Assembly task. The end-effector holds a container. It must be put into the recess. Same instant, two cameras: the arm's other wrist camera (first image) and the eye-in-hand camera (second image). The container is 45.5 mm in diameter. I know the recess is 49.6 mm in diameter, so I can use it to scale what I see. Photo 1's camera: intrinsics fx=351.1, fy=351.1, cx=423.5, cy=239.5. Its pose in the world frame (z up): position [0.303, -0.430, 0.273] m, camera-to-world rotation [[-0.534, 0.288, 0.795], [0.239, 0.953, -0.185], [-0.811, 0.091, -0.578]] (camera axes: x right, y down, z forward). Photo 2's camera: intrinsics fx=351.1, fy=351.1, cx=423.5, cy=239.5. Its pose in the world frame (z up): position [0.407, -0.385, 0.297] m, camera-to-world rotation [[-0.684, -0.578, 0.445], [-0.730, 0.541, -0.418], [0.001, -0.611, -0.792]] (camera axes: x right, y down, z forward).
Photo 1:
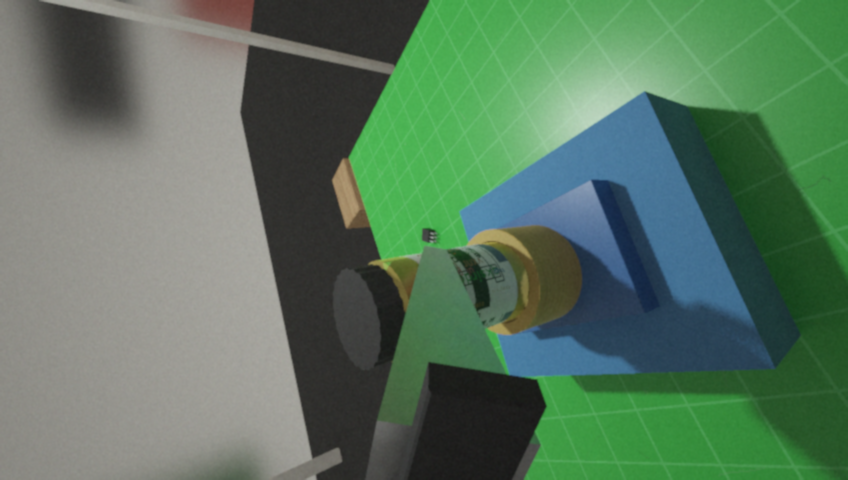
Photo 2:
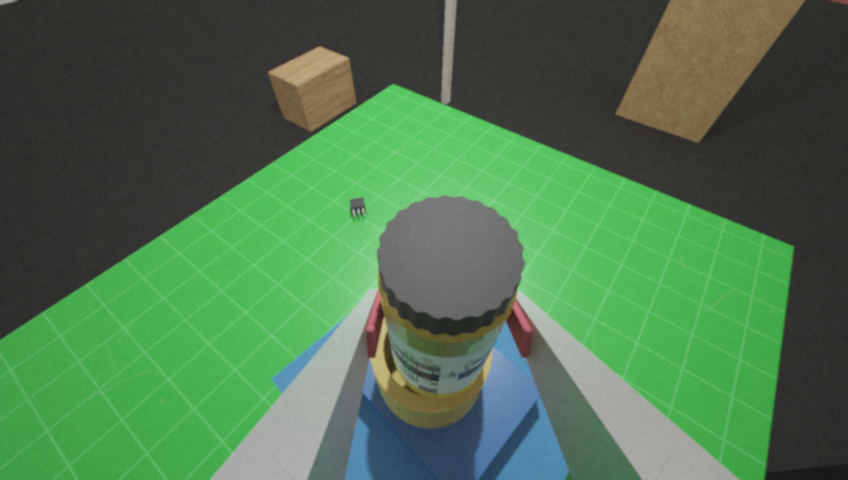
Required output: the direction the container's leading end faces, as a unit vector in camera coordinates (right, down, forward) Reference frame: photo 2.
[0.00, 0.58, 0.82]
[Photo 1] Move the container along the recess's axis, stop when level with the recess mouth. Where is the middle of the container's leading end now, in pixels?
(500, 279)
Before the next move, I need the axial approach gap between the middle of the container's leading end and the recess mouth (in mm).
2 mm
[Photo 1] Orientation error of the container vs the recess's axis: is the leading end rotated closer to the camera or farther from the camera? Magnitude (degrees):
Farther, 2°
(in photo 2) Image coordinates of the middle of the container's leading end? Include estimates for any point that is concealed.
(438, 350)
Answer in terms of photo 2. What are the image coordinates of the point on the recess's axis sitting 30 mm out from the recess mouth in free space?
(432, 320)
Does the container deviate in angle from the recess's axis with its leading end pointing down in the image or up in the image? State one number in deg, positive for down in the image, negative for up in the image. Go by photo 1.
-1
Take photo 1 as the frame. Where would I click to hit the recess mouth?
(494, 282)
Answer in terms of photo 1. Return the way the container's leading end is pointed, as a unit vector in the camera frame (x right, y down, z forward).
[0.79, -0.11, 0.61]
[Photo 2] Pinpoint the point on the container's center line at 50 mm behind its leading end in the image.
(443, 309)
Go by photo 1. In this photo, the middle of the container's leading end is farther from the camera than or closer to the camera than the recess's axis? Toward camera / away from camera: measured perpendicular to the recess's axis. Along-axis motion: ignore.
Closer
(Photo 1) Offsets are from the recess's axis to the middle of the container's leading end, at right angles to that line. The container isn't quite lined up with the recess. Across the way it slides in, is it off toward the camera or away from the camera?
toward
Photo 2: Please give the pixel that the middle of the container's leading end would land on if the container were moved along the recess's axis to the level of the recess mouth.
(438, 352)
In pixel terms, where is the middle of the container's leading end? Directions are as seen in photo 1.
(498, 280)
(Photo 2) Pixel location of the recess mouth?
(431, 345)
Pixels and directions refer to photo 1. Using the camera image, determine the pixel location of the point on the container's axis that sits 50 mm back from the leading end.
(431, 298)
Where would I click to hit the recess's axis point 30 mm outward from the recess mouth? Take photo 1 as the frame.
(456, 290)
